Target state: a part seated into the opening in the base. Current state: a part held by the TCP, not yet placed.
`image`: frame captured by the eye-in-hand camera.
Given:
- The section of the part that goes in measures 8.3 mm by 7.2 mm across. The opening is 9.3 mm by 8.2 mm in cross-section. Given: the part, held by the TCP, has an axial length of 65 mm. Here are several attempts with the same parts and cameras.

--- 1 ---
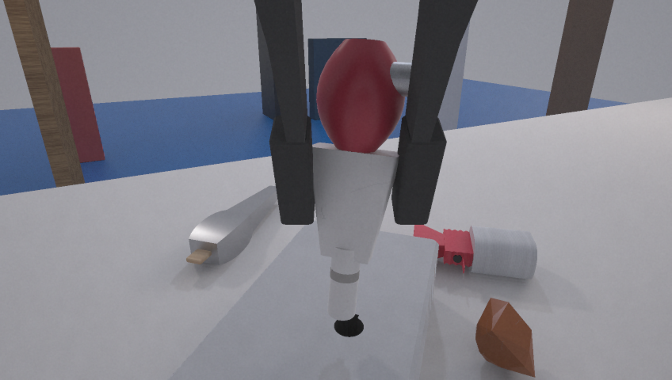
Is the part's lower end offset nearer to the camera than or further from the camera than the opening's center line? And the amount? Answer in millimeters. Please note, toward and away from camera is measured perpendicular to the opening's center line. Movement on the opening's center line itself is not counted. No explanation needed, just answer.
5 mm nearer
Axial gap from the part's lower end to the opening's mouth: 8 mm

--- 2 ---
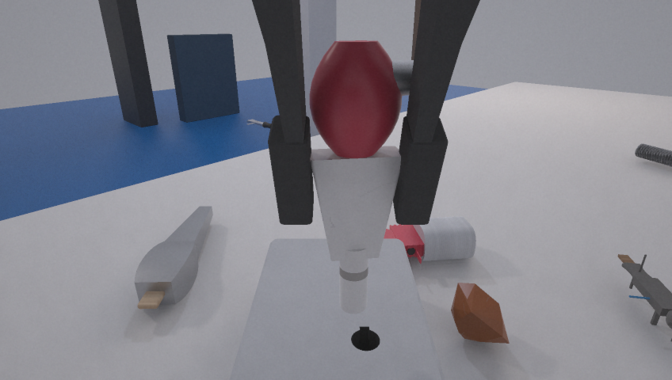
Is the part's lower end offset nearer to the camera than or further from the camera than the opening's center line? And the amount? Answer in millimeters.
2 mm nearer
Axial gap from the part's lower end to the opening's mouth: 14 mm

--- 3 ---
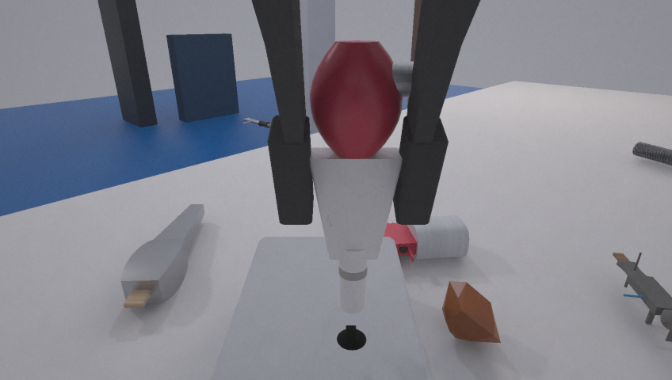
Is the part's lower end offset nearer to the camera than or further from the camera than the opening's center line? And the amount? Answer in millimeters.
0 mm
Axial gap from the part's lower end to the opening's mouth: 12 mm

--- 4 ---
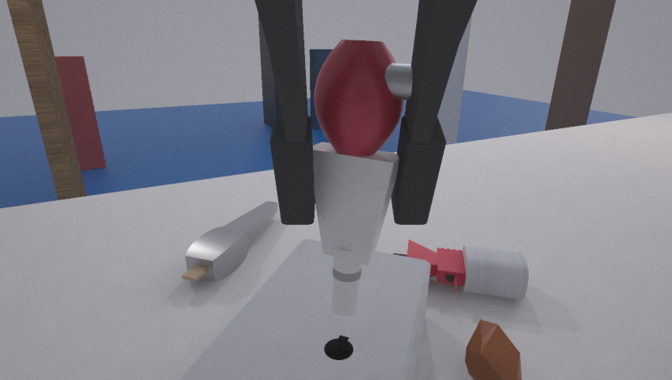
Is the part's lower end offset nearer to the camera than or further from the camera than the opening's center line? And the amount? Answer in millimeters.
2 mm nearer
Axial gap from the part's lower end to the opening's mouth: 15 mm

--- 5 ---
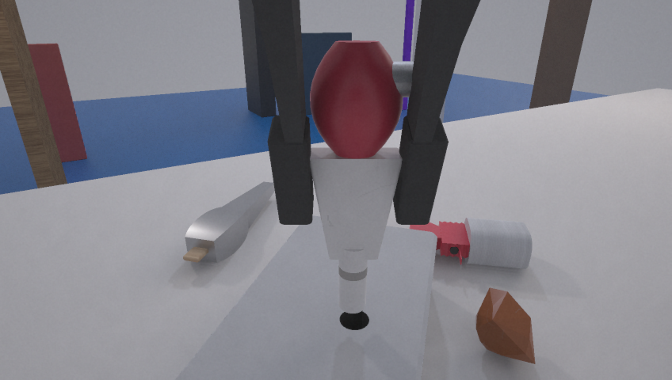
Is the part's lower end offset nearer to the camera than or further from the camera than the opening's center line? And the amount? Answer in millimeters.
2 mm nearer
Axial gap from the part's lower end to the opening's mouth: 7 mm
